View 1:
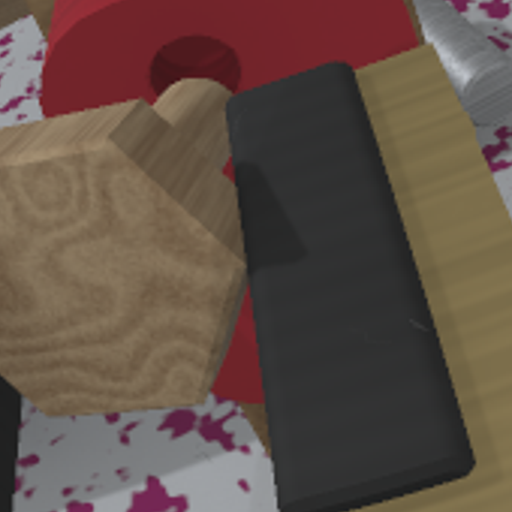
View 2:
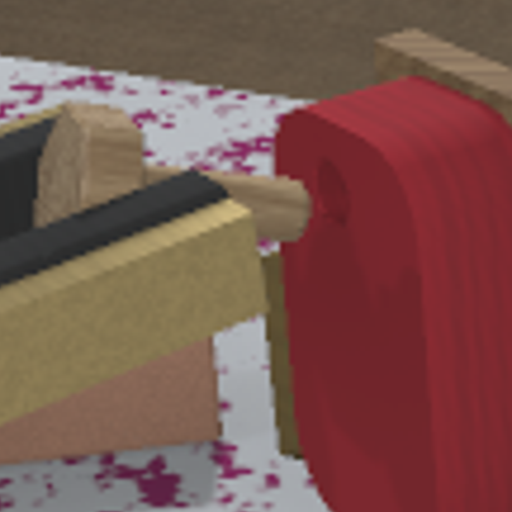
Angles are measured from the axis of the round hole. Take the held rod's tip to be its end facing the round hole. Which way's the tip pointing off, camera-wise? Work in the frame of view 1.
Away from the camera.
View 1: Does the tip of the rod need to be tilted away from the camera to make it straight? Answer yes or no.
no
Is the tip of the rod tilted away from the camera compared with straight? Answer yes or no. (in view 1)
yes
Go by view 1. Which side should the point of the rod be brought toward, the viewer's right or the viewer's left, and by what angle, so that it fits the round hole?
The viewer's left, 15.3°
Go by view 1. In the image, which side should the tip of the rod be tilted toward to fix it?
Left
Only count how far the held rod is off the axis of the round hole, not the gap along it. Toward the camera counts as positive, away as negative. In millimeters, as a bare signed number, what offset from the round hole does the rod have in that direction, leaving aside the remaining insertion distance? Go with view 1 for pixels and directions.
-1.2
